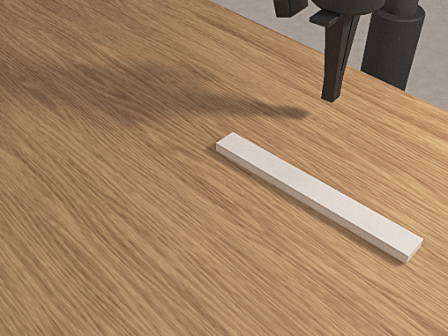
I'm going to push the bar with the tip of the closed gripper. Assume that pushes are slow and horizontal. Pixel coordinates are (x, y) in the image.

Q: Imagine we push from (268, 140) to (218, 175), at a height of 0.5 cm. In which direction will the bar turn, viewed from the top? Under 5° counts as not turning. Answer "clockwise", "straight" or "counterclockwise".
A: counterclockwise
